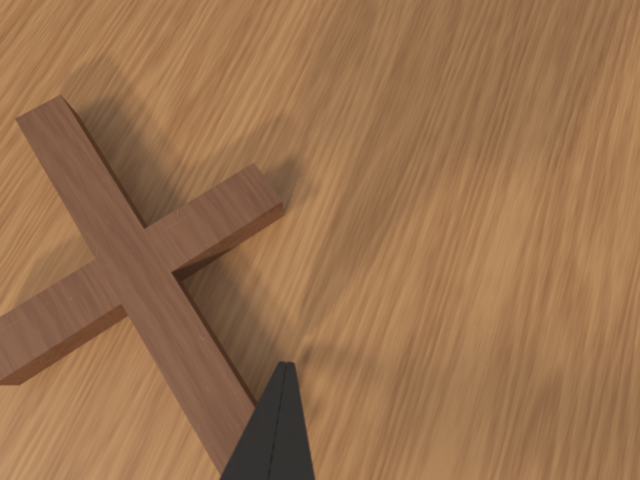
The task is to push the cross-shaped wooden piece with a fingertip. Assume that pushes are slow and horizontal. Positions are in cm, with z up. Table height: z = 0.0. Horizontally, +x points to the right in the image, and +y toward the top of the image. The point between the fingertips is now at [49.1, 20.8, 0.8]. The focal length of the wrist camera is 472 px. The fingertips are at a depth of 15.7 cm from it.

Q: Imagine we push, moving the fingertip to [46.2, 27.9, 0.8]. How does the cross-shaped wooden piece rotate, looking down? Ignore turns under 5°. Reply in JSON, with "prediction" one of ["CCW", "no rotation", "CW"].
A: {"prediction": "CCW"}
